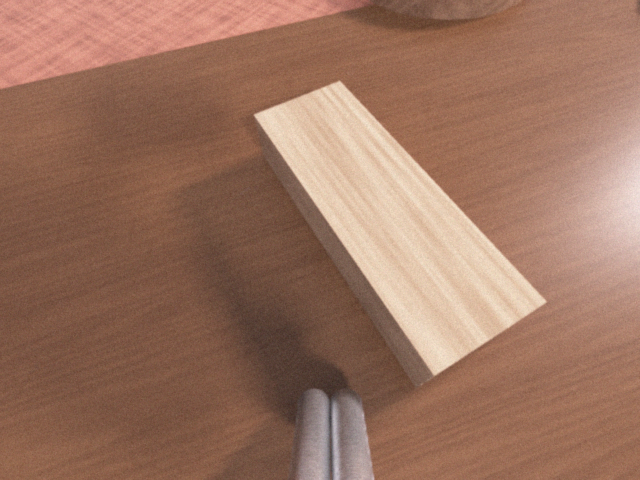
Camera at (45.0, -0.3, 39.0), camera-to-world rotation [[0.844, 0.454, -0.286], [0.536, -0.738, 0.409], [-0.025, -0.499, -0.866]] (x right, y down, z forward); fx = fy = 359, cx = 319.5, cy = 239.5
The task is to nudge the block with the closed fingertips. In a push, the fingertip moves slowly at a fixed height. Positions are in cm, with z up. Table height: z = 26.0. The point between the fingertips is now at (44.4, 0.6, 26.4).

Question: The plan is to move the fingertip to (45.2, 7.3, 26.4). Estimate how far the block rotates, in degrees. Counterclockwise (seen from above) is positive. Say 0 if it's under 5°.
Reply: 33

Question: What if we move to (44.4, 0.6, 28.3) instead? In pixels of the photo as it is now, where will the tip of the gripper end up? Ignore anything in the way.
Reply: (331, 400)

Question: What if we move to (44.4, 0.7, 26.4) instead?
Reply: (332, 405)

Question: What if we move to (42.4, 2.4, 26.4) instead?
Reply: (309, 327)
